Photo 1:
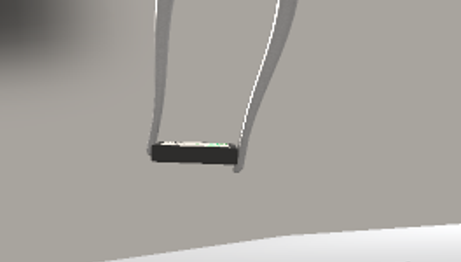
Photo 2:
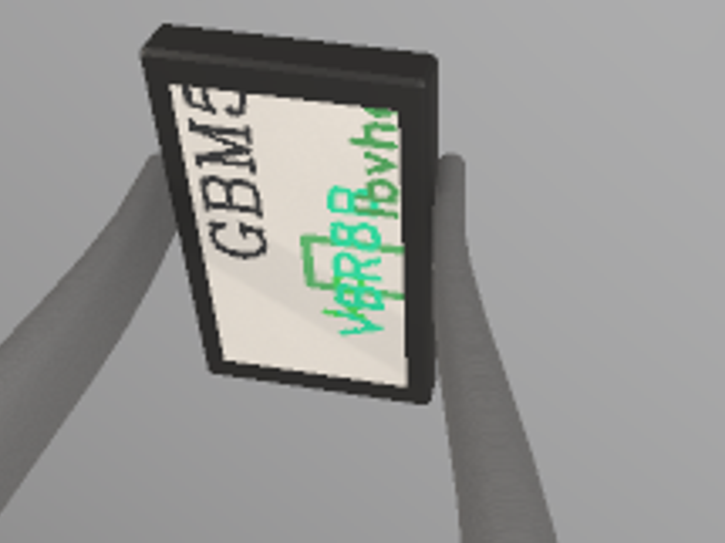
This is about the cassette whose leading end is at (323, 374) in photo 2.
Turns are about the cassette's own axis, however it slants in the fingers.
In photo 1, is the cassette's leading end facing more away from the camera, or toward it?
toward
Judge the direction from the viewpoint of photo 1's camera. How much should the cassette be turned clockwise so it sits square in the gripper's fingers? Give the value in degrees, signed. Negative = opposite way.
+9.3
